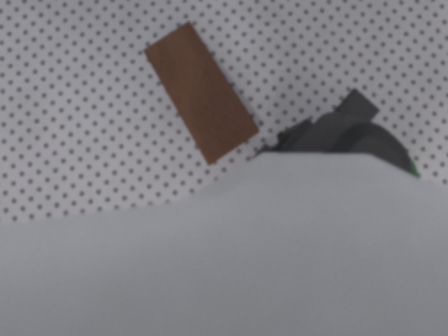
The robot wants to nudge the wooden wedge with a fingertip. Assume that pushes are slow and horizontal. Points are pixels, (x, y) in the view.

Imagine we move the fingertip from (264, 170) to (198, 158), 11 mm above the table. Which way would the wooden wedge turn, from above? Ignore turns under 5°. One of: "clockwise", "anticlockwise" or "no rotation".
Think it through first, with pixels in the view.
In the view, it goes mostly left.
The center of mass is at (208, 103).
The push's line passes below the center of mass.
Pushing left, below the center of mass, turns it clockwise.
Answer: clockwise
